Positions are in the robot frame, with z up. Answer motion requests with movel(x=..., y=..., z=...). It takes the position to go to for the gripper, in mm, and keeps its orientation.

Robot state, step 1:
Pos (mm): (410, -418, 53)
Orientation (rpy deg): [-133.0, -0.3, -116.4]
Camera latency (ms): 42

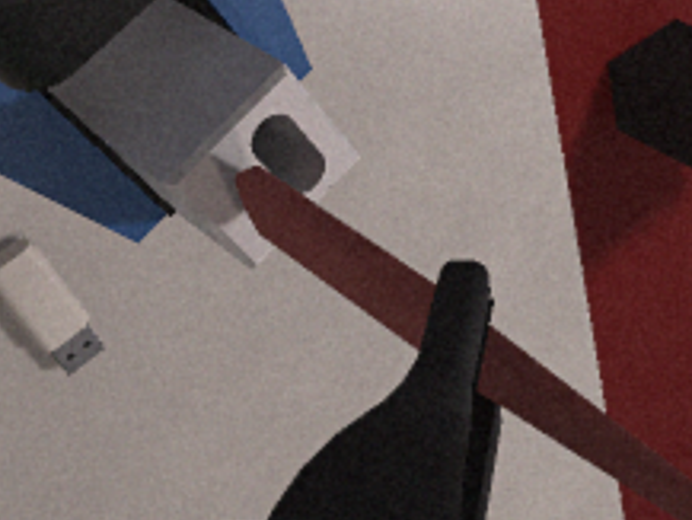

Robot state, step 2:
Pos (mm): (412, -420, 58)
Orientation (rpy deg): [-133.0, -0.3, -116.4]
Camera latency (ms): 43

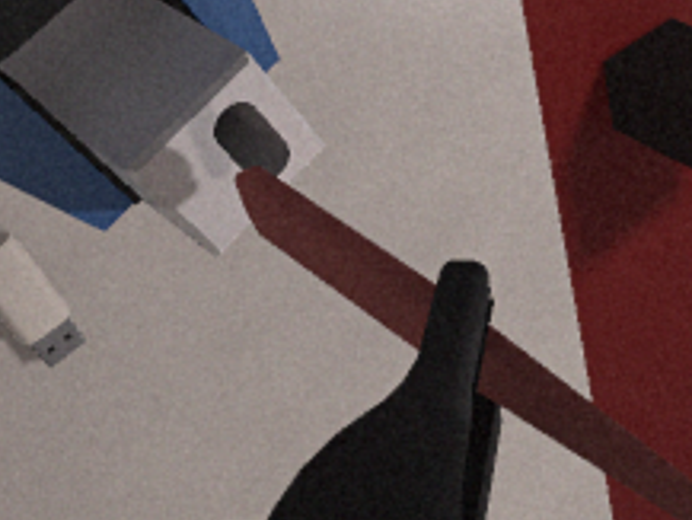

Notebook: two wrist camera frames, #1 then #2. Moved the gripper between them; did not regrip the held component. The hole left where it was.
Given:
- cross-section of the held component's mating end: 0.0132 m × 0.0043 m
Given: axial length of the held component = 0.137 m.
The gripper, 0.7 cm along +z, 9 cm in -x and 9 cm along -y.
movel(x=322, y=-510, z=65)
